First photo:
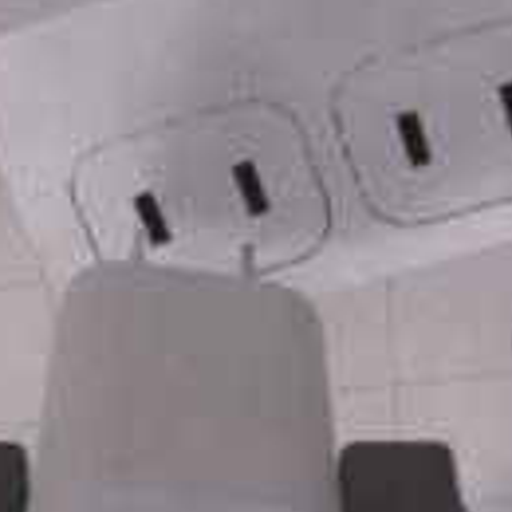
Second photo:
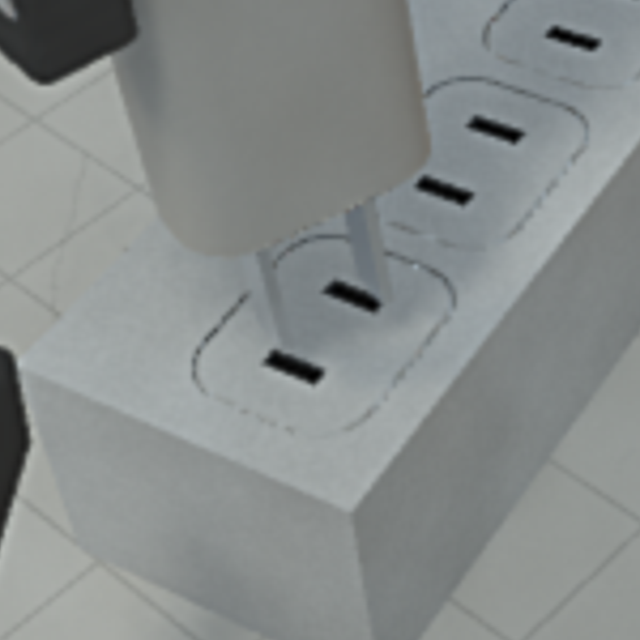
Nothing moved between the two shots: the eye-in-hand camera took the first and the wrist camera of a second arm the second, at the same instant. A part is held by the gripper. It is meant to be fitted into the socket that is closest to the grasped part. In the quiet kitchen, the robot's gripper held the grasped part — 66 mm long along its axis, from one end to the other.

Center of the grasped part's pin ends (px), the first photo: (190, 256)
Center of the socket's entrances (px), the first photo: (201, 204)
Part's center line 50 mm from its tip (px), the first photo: (184, 490)
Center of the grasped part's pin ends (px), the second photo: (327, 314)
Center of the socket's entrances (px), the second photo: (324, 331)
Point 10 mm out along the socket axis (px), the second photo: (314, 269)
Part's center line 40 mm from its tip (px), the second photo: (258, 19)
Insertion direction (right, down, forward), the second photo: [0.04, 0.65, 0.76]
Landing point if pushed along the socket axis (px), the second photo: (333, 353)
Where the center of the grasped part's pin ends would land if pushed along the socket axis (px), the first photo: (189, 229)
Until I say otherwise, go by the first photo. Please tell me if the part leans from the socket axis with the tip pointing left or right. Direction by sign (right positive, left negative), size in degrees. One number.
1
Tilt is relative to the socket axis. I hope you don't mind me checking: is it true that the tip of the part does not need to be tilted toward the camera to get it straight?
No
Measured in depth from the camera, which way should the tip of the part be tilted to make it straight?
Toward the camera
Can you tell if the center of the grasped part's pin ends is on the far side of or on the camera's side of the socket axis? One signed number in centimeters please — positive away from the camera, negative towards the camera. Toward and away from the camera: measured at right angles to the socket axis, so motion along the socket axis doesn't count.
0.35
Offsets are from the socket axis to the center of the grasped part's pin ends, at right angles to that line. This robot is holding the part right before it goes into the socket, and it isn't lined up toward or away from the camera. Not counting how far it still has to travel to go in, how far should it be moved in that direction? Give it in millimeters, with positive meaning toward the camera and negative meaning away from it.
+3.5 mm
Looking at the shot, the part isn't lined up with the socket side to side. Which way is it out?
Left
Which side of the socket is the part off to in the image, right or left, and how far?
Left, 1.5 mm
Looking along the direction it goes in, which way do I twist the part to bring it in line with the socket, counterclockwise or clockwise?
Twist it 29° counterclockwise.
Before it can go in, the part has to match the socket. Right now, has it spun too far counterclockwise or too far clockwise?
clockwise
